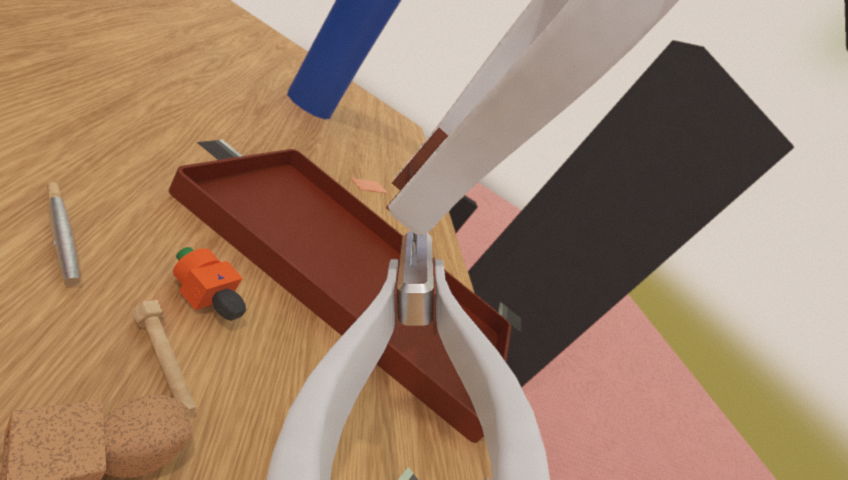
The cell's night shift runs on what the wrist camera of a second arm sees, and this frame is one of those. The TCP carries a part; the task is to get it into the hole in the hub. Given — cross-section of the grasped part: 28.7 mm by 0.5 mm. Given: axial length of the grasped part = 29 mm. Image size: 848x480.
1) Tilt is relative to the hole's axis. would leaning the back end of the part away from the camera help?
no
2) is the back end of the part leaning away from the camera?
yes
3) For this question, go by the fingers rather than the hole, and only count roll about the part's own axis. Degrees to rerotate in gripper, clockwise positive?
+3°
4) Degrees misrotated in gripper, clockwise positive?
-3°
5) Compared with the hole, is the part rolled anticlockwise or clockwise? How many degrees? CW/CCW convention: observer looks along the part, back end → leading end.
3° anticlockwise
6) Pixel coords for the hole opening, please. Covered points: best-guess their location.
(414, 247)
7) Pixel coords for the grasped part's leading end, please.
(413, 239)
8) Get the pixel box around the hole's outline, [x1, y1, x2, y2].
[411, 232, 417, 265]
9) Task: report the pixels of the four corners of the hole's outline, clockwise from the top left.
(413, 232), (417, 232), (415, 265), (411, 265)
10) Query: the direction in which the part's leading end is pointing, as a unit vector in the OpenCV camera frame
[0.03, 0.94, 0.34]
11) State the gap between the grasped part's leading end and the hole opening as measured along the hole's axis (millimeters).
3.8
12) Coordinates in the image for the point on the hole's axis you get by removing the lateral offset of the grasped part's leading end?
(414, 239)
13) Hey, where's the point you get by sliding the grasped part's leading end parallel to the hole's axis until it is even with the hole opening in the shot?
(413, 247)
